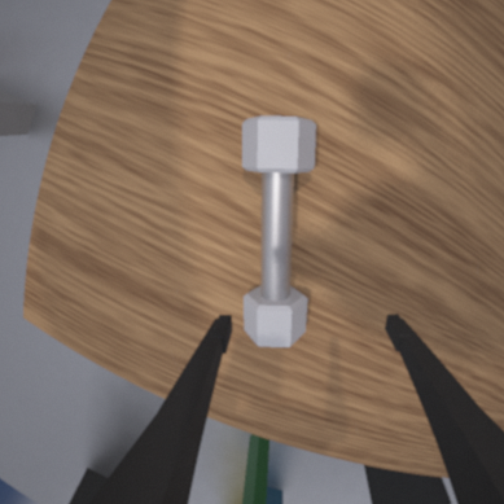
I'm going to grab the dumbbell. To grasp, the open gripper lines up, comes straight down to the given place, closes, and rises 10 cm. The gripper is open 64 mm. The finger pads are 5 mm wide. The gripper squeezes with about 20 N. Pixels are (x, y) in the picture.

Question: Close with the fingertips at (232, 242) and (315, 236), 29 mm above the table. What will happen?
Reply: It slips out of the fingers as they lift.
